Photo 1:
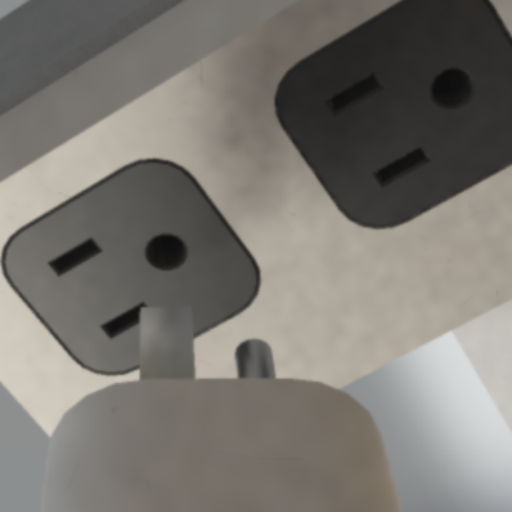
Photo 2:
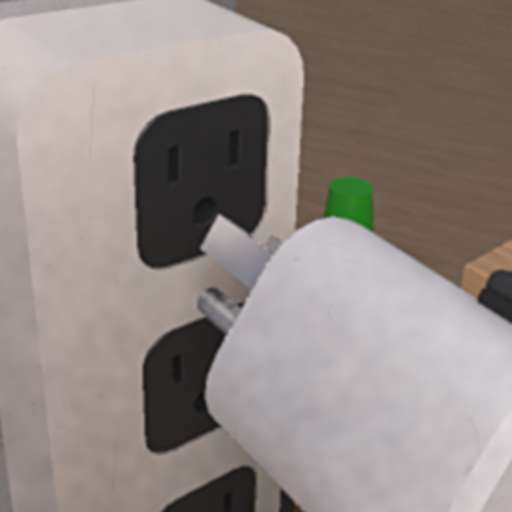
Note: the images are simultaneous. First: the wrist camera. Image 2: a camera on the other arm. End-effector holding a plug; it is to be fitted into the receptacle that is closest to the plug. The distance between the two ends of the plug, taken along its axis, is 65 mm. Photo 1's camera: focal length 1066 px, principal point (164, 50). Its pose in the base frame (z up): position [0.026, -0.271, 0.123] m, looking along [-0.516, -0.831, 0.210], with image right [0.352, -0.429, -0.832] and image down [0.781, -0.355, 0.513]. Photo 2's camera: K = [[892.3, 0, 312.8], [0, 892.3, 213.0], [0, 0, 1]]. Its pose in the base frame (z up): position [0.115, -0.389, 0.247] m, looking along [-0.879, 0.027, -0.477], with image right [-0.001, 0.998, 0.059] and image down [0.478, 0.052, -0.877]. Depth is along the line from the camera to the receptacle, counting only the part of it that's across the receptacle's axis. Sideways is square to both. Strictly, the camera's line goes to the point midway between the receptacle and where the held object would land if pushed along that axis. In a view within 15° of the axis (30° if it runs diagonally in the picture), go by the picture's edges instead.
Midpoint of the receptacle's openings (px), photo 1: (131, 271)
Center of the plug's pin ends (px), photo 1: (206, 351)
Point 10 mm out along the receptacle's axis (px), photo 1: (129, 315)
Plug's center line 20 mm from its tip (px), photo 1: (215, 470)
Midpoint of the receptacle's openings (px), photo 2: (205, 183)
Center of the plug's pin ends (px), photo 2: (223, 268)
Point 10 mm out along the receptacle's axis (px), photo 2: (237, 205)
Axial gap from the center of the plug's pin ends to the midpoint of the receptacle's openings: 15.6 mm
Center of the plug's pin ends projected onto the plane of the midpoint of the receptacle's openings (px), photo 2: (174, 229)
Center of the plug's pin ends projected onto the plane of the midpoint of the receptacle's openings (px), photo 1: (202, 280)

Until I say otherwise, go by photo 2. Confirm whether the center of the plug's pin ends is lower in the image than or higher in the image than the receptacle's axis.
Lower

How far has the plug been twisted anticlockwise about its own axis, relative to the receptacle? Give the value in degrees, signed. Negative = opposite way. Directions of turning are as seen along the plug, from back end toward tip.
-34
